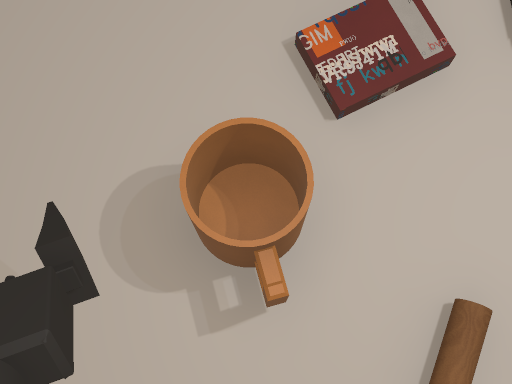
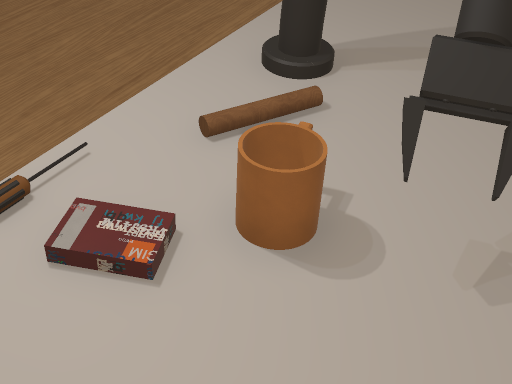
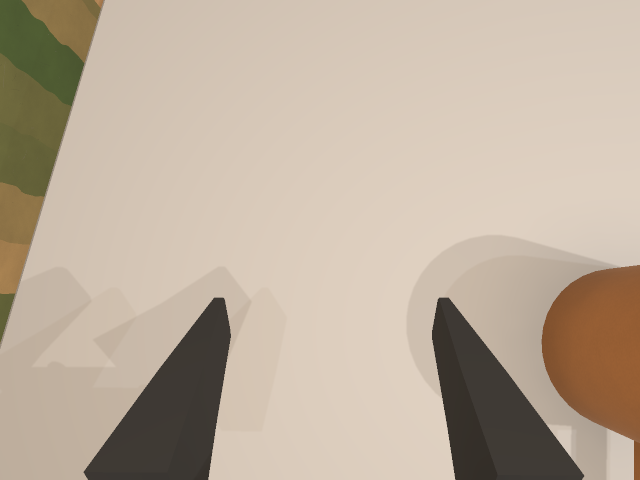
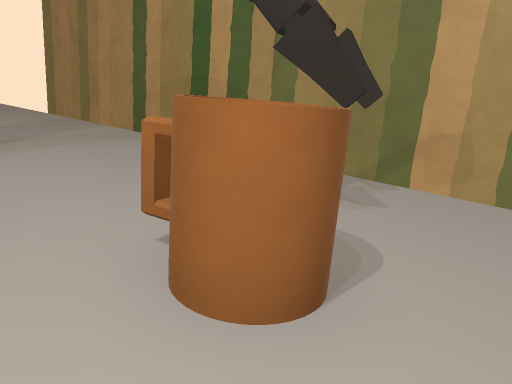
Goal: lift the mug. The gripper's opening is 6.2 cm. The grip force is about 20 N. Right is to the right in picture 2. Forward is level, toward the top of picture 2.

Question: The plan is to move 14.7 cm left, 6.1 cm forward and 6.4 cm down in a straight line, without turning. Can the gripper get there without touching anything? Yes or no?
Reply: No
